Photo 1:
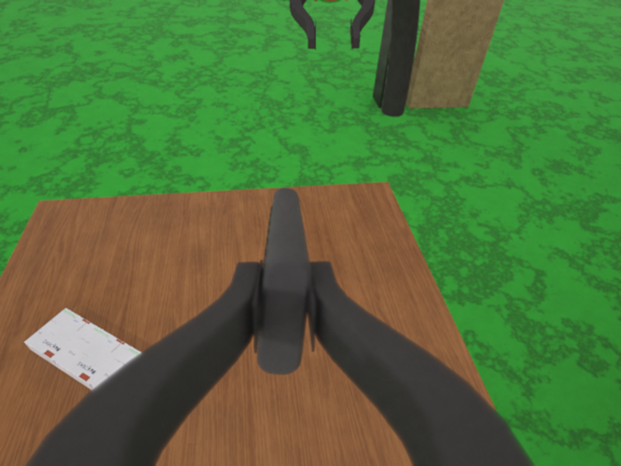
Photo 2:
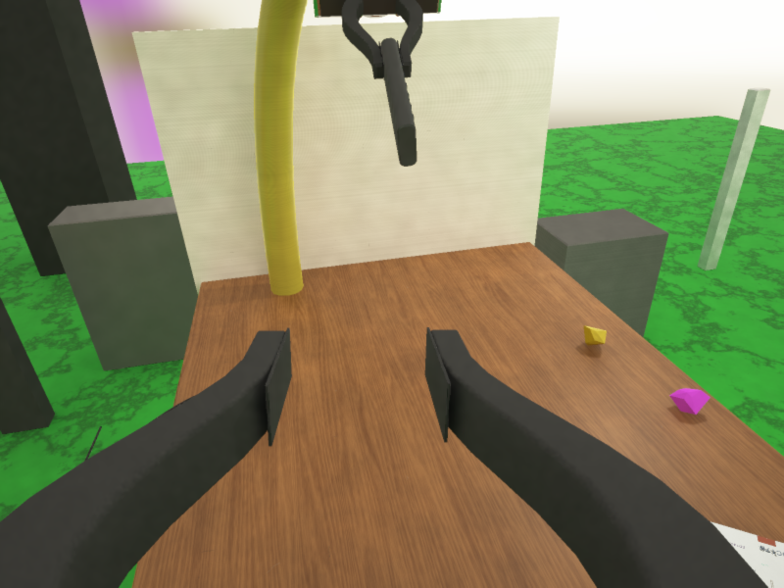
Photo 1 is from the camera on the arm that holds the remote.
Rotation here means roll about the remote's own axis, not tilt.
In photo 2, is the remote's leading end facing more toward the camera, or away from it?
Toward
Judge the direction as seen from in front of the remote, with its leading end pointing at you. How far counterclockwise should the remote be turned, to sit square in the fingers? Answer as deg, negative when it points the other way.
-5
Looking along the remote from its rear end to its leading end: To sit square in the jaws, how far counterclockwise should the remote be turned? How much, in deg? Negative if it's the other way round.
5
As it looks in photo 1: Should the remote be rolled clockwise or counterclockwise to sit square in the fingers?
Counterclockwise
